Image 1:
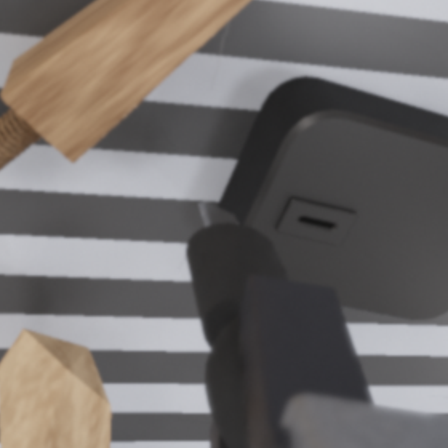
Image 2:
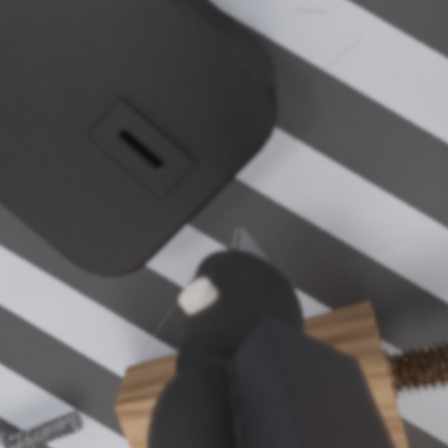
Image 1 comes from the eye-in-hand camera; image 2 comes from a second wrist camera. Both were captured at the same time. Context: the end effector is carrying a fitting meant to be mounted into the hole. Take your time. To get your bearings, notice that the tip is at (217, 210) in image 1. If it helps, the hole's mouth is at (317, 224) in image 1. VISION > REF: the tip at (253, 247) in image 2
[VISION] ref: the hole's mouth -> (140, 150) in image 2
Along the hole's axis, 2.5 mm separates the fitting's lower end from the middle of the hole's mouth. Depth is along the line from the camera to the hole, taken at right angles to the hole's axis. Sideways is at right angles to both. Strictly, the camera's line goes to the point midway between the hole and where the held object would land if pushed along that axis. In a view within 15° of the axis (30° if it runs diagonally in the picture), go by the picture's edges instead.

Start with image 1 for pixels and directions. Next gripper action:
Swing the fitting's tail end 3° further from the camera, pivoting on its tip. Roll it 12° anticlockwise, as seen from its tail end. Shift the fitting 0.0209 m to the right and 0.0171 m further from the camera. Then slide it straight in.
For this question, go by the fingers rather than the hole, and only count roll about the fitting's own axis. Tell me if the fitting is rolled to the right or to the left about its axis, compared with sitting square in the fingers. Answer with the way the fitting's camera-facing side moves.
right
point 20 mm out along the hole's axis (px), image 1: (347, 280)
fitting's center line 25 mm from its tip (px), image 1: (240, 280)
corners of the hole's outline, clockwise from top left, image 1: (301, 217), (336, 225), (333, 230), (298, 222)
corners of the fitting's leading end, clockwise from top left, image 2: (235, 230), (241, 226), (271, 263), (264, 267)
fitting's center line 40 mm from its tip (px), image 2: (239, 397)
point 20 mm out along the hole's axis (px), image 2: (121, 193)
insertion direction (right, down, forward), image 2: [0.18, -0.29, 0.94]
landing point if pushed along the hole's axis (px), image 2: (253, 241)
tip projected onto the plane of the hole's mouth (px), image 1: (215, 204)
